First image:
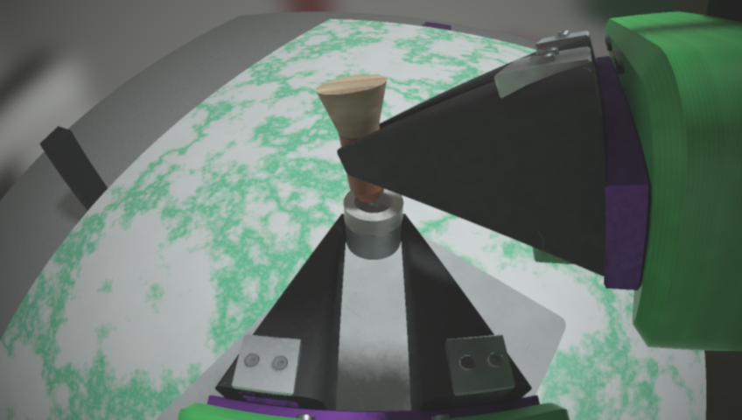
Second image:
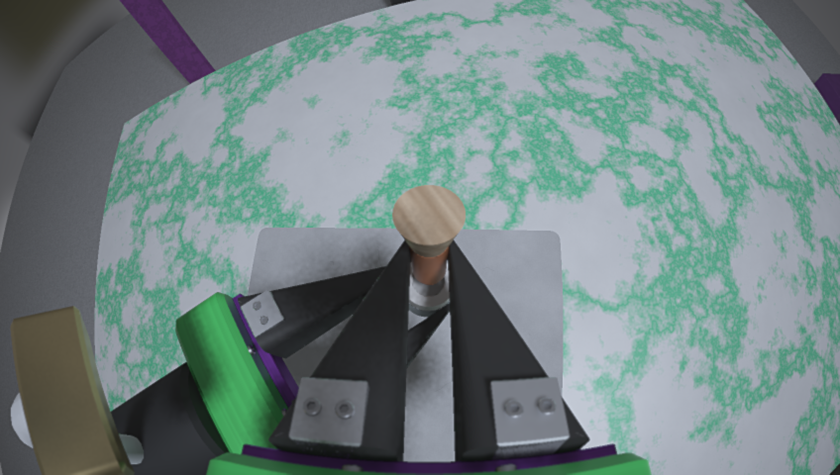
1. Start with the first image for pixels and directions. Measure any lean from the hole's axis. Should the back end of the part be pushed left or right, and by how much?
Right, 7°

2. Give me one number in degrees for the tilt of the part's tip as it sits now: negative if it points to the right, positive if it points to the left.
-7°

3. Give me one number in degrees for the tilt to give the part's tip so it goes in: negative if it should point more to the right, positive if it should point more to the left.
+7°

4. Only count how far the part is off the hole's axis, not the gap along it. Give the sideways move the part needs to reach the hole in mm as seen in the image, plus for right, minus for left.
+1.6 mm

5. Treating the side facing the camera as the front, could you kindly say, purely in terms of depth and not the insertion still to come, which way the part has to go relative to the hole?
Toward the front

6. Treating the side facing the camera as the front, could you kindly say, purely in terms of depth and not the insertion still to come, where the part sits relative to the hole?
Behind it

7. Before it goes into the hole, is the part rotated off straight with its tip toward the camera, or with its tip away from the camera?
It's rotated with its tip toward the camera.

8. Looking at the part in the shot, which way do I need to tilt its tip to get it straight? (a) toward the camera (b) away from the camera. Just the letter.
b
